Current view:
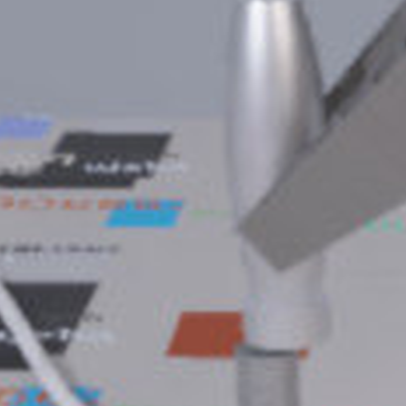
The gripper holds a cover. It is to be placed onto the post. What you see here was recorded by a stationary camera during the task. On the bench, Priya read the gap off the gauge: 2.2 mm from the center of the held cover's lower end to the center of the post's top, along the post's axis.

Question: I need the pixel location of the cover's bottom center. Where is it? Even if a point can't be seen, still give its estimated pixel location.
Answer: [288, 337]

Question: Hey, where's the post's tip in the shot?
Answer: [266, 348]

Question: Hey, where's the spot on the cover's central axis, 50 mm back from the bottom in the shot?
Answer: [275, 119]

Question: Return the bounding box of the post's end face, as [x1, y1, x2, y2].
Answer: [234, 338, 298, 357]

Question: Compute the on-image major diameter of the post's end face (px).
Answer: 64 px

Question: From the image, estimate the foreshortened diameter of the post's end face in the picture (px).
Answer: 19 px

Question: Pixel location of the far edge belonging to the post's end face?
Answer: [266, 338]

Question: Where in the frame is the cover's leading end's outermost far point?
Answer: [287, 323]

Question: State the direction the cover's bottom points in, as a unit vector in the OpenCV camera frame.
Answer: [0.01, 0.91, 0.43]

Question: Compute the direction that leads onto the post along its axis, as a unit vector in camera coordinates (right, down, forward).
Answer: [-0.02, 0.91, 0.41]

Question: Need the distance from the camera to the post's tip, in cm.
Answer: 57.6 cm

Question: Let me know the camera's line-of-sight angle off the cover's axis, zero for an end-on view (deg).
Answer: 72°

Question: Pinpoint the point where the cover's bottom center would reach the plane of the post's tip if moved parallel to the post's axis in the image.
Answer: [288, 346]

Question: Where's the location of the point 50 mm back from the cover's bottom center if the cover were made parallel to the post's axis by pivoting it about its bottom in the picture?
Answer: [281, 118]

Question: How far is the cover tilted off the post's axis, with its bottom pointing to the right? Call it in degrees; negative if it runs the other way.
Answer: 1

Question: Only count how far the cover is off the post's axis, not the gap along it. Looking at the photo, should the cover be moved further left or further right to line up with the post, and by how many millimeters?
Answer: Further left, 5 mm

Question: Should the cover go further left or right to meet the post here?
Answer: left

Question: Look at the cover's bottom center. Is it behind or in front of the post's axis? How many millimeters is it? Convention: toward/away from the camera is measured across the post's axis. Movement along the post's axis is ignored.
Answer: Can't tell exactly from this view: somewhere between 6 mm in front and 5 mm behind. I'd look again from closer, or from another side.
